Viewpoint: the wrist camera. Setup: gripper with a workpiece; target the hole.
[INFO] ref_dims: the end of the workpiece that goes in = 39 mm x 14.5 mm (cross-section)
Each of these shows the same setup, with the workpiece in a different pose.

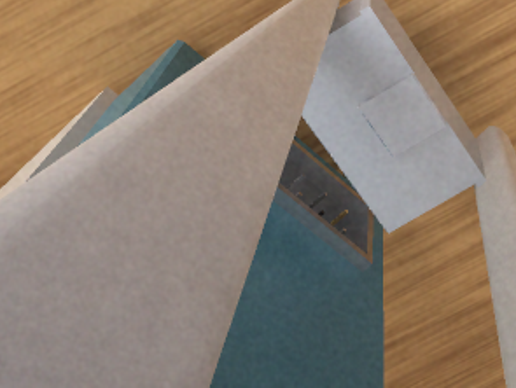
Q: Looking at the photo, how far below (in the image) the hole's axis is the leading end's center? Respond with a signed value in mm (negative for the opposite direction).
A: 0
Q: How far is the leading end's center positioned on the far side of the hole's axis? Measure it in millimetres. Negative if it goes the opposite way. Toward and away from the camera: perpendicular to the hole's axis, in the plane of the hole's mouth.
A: 0
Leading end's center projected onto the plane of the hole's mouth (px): (296, 170)
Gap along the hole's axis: 10 mm

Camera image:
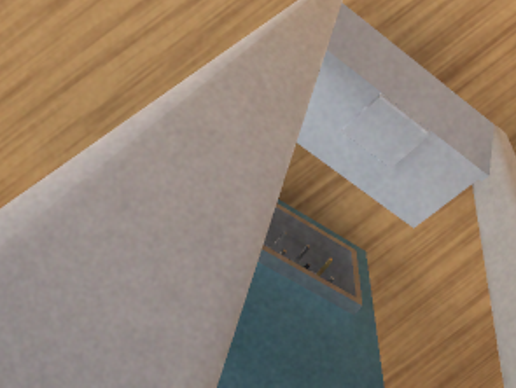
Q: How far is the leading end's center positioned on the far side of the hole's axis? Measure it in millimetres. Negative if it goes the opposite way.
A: 0
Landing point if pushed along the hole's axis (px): (277, 229)
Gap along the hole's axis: 22 mm

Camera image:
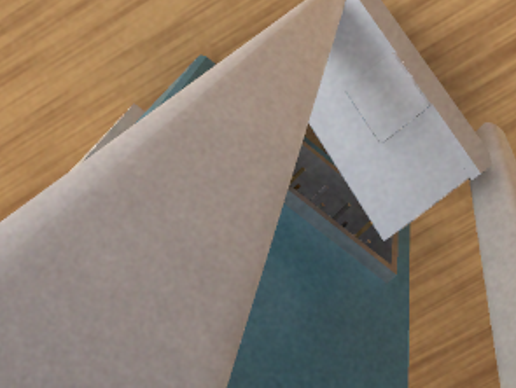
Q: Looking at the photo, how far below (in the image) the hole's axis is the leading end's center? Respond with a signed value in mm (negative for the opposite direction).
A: -2
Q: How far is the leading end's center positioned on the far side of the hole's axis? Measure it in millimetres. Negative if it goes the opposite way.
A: 1
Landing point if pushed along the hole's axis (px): (311, 172)
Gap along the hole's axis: 8 mm

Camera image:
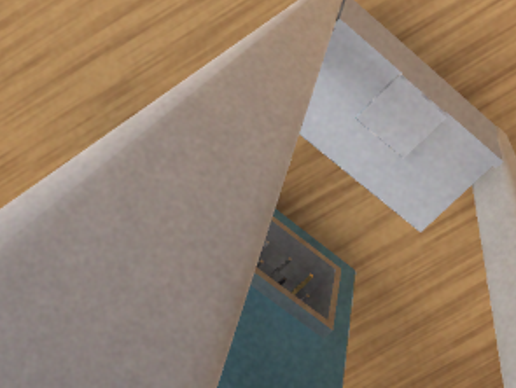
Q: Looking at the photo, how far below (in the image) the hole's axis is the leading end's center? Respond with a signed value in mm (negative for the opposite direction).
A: 0
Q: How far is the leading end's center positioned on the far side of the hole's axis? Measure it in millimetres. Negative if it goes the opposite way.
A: 0
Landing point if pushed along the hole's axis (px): (258, 237)
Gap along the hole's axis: 26 mm

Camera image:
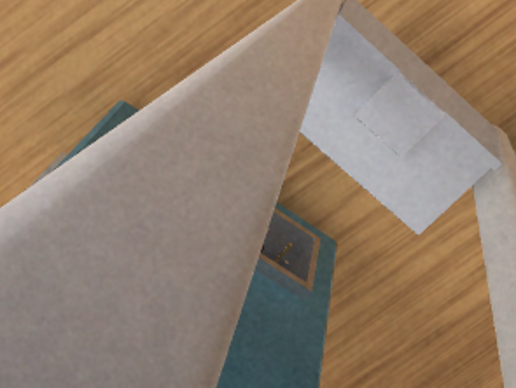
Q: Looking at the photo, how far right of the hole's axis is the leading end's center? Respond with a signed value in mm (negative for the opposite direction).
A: 10
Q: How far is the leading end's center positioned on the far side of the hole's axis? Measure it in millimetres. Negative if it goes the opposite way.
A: -5
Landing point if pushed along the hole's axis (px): (260, 252)
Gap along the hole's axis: 27 mm

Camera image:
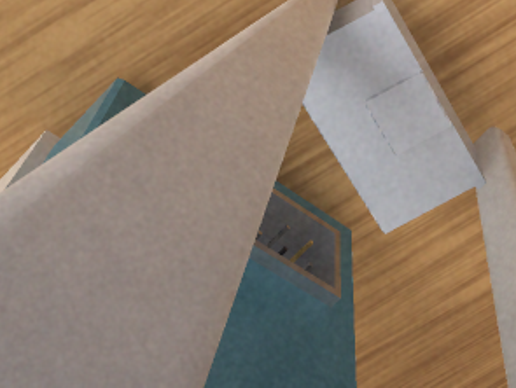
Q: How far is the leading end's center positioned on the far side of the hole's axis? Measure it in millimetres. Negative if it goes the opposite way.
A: 6
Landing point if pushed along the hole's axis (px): (269, 197)
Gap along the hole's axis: 18 mm

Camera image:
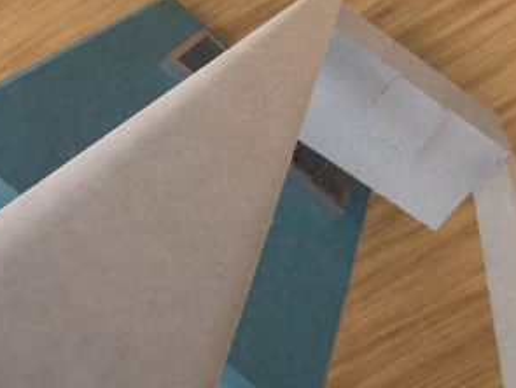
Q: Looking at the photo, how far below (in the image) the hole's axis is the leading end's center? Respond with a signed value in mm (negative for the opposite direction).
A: 17
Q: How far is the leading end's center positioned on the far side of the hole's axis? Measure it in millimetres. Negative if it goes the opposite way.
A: 3
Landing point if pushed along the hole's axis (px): (338, 172)
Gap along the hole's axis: 5 mm

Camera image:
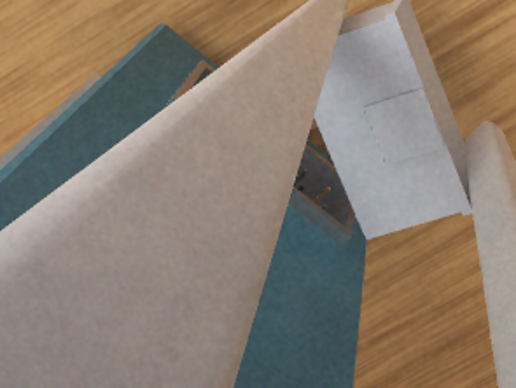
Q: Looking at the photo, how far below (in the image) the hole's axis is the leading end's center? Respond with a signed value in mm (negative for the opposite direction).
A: 7
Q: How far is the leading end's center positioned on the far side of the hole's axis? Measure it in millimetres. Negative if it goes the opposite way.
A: 1
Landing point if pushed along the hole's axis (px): (300, 167)
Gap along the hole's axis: 10 mm
